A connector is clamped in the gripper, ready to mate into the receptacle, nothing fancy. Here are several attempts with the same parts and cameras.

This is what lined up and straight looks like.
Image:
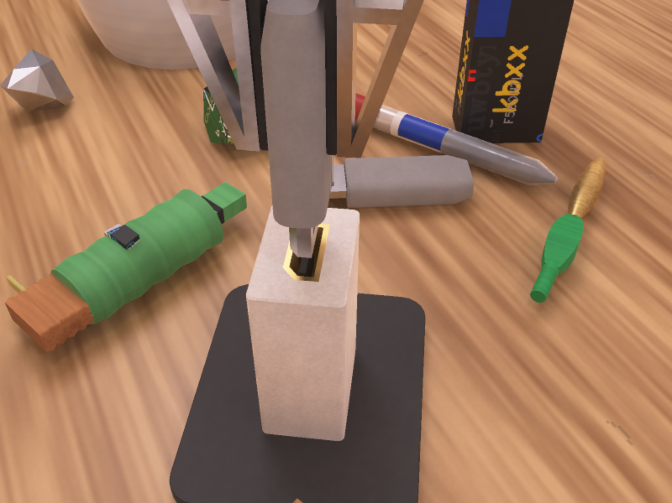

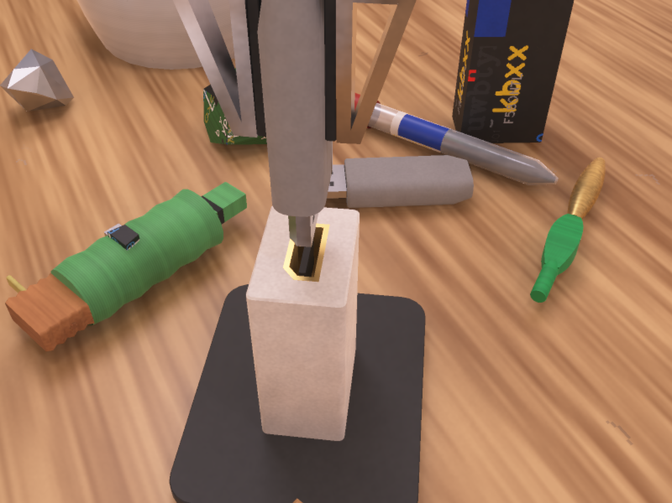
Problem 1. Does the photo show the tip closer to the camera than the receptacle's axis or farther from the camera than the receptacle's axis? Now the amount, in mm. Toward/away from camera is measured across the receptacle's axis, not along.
0.0 mm
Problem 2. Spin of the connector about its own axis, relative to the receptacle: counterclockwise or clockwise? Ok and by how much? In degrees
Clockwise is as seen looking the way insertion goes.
0°
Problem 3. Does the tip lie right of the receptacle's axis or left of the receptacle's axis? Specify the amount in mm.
0.0 mm

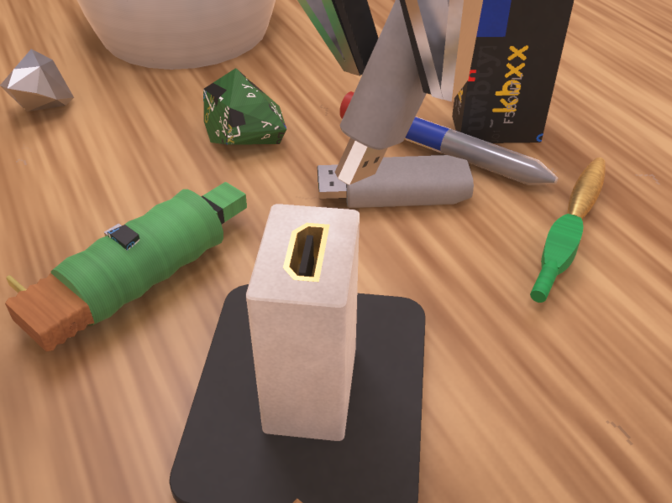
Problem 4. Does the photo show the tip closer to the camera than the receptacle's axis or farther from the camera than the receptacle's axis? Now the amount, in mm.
farther, 10.7 mm
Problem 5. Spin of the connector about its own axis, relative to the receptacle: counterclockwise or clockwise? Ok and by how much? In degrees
clockwise, 23°
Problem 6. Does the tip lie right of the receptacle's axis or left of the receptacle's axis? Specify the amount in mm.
right, 9.6 mm

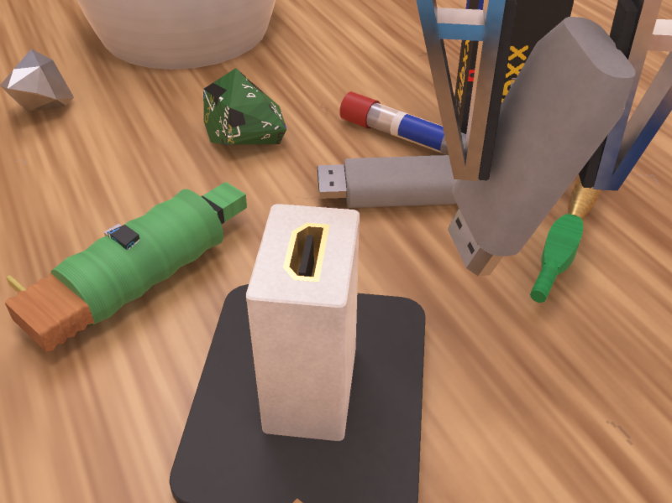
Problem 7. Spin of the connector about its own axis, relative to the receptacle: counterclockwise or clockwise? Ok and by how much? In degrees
counterclockwise, 25°
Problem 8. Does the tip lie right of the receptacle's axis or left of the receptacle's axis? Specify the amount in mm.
right, 31.8 mm

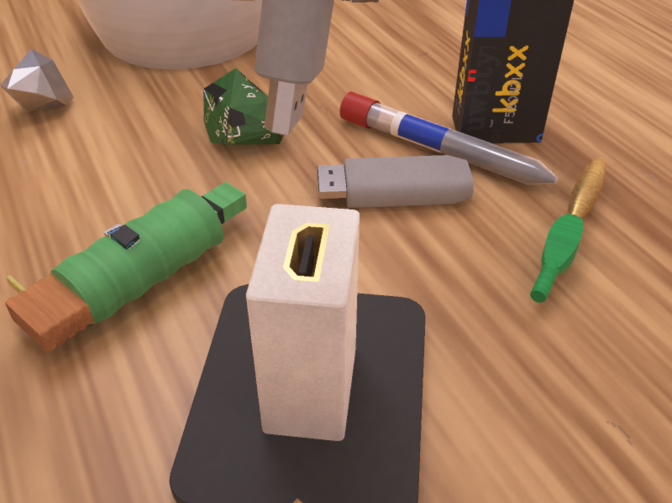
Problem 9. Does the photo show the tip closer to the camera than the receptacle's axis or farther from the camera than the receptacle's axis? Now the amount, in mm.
closer, 0.3 mm
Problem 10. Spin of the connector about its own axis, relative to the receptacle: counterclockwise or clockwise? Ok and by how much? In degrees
clockwise, 2°
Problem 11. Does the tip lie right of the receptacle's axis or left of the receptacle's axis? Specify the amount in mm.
left, 3.2 mm
